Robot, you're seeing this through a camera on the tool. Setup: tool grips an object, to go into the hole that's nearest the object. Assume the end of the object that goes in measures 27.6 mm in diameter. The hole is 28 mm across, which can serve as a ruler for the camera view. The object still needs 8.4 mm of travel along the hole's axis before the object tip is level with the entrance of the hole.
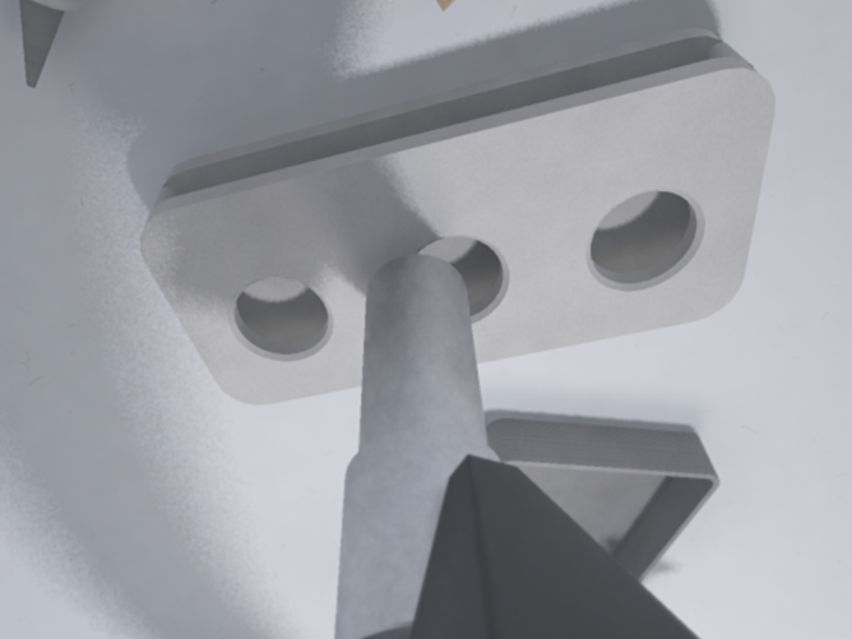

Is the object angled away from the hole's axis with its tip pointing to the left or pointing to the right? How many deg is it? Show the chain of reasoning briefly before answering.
Tip at (416, 298)
50 mm back along its center line: (422, 430)
If it were straight, that would be at (428, 432)
The difference has a component of 5.6 px to the left
At about 4.54 px/mm, that's 5.6 / 4.54 = 1.2 mm
Its rear end leans asin(1.2 / 50) = 1° that way, so its tip points to the right
Answer: Right, 1 degree

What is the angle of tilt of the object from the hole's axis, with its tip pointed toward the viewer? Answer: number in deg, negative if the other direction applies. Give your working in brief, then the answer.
If it were straight, the object would be seen about 36° from end-on
It's seen about 35° from end-on
Its rear end leans 36 - 35 = 1° toward the viewer, so its tip points away from the viewer
Answer: -1

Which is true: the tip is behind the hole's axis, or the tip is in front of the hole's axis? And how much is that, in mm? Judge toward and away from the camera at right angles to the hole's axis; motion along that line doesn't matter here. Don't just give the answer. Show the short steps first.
Tip at (416, 298), hole at (454, 284)
Gap along the axis ≈ 8.4 mm
Pushed straight in, it lands at (414, 281)
Its miss has a component of 8.4 px toward the viewer
Scale that way ≈ 2.99 px/mm
Offset = 8.4 / 2.99 = 2.8 mm
Answer: In front, 2.8 mm

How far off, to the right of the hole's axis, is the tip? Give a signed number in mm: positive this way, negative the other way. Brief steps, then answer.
Tip at (416, 298), hole at (454, 284)
Gap along the axis ≈ 8.4 mm
Pushed straight in, it lands at (414, 281)
Its miss has a component of 39.0 px to the left
Scale that way ≈ 3.56 px/mm
Offset = 39.0 / 3.56 = 11.0 mm
Answer: -11.0

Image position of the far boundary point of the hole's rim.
(458, 323)

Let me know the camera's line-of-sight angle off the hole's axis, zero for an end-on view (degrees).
35 degrees

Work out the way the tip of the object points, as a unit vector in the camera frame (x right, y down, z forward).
[0.01, -0.73, 0.69]

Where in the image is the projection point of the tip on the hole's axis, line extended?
(457, 301)
